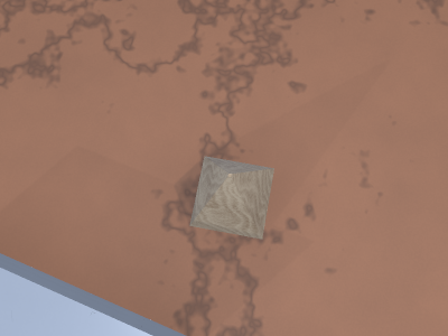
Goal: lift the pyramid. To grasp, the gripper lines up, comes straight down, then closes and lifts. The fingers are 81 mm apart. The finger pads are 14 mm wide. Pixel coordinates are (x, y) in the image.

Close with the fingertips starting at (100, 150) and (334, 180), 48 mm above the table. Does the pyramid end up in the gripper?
No.
